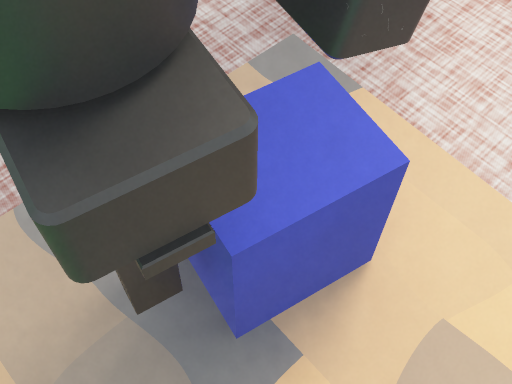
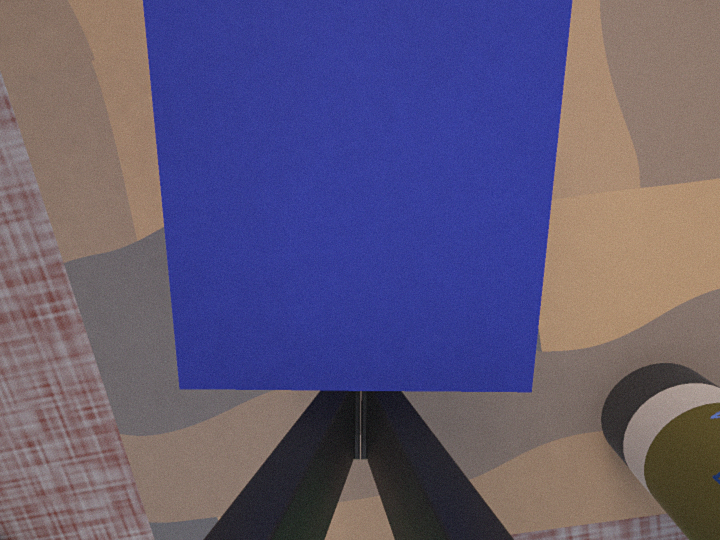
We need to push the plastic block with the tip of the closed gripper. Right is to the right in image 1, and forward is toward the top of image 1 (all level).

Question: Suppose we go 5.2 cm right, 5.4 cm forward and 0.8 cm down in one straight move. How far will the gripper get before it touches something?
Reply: About 1.3 cm
